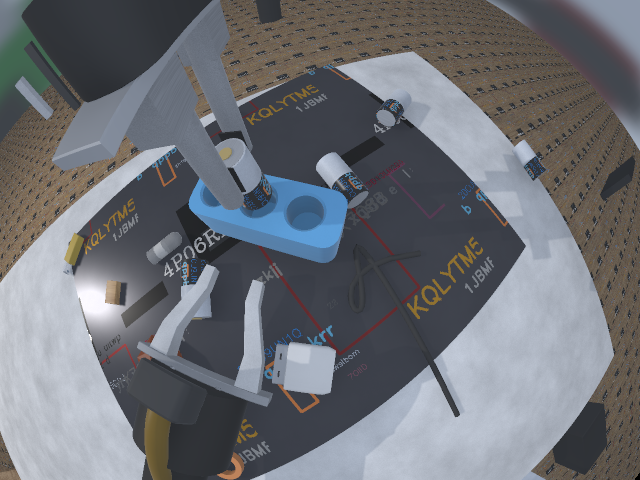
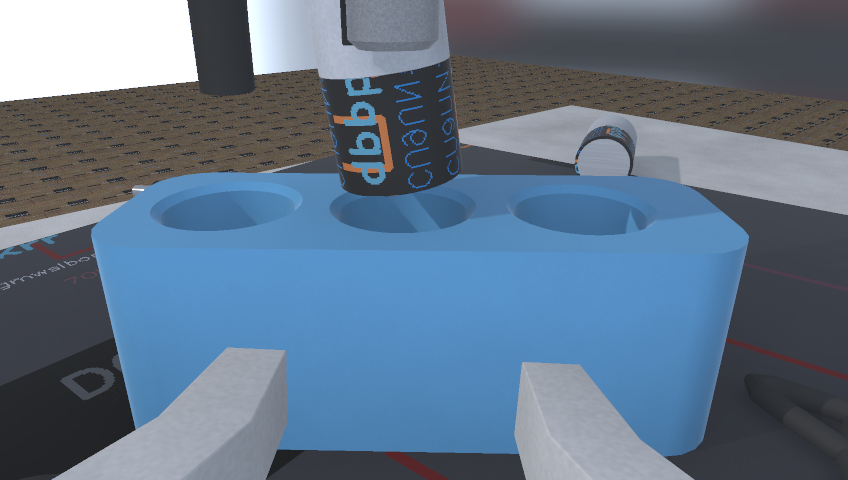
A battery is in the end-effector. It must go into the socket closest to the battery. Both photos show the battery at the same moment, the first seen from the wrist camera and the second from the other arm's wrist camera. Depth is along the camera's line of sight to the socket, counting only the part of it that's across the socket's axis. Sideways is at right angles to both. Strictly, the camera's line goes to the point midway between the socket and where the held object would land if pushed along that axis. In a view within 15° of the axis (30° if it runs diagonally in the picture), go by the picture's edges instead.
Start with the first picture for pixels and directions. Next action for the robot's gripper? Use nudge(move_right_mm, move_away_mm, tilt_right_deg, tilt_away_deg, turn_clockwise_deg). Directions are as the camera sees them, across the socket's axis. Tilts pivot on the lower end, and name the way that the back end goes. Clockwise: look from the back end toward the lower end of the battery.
nudge(-0.3, -0.7, 6, -5, 0)
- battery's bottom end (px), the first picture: (255, 194)
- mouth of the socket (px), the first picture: (257, 199)
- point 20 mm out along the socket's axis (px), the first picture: (251, 186)
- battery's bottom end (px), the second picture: (401, 175)
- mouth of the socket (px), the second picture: (403, 205)
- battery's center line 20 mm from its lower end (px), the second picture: (386, 80)
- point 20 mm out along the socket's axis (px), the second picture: (402, 112)
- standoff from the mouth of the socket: 6.4 mm
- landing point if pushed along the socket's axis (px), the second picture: (402, 204)
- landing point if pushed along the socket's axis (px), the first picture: (258, 198)
